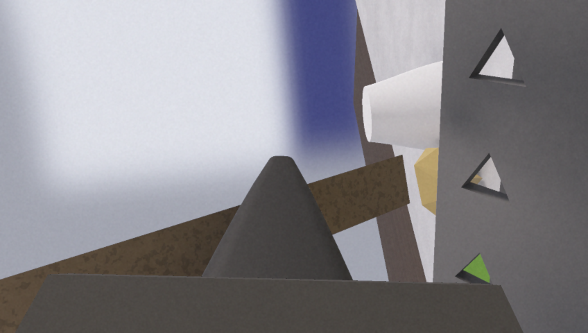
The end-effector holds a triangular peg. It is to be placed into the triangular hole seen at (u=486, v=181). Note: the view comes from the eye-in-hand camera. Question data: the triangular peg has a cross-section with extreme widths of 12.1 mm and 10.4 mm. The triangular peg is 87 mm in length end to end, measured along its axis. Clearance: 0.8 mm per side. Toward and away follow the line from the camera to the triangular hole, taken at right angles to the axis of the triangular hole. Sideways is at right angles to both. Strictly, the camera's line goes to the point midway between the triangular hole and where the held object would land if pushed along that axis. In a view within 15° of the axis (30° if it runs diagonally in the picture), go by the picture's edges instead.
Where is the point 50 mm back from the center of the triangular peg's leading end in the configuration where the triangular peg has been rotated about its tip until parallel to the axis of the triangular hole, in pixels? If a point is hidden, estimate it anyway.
[217, 269]
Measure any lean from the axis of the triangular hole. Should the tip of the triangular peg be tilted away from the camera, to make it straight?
No
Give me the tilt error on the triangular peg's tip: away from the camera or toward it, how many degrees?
Away from the camera, 4°
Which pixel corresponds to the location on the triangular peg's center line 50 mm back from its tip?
[212, 243]
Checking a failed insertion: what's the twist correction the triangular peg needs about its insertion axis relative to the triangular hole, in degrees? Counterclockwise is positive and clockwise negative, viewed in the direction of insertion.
13°
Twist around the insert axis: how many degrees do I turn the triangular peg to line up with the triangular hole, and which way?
13°, counterclockwise
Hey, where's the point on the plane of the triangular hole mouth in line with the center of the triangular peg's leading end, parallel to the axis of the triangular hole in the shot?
[458, 146]
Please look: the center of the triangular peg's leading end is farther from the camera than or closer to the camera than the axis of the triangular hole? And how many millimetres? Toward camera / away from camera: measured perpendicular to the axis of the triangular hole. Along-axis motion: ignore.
Farther, 1.3 mm
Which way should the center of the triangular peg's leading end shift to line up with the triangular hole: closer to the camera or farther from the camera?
Closer
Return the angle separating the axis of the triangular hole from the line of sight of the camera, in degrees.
39°
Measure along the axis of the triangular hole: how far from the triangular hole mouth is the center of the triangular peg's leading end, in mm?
26.3 mm
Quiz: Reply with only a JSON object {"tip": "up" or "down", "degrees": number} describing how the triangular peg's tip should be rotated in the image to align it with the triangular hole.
{"tip": "up", "degrees": 5}
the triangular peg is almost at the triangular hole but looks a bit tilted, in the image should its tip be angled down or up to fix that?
its tip should be angled up.
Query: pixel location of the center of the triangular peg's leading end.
[395, 178]
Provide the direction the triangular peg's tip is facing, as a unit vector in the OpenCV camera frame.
[0.80, -0.22, 0.56]
